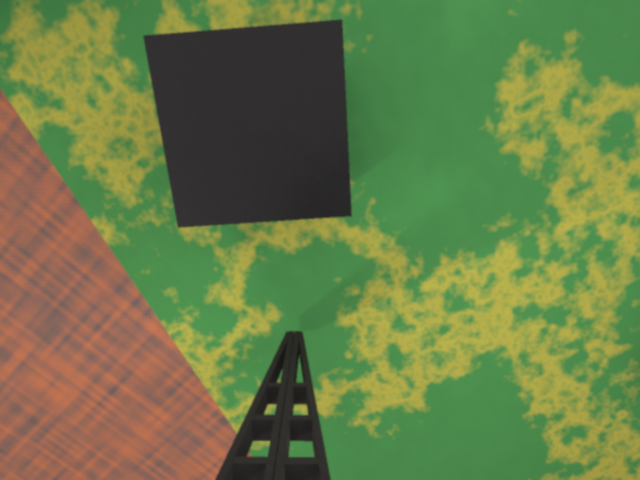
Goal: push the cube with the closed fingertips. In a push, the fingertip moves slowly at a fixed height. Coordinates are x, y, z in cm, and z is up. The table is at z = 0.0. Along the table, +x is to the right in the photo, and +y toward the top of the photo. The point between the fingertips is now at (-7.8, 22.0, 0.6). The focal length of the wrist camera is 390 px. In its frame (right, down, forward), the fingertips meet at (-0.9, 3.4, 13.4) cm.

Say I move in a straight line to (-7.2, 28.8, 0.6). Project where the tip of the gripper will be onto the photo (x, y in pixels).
(308, 132)

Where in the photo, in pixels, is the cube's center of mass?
(266, 129)

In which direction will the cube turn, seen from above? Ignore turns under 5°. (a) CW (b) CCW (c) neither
b
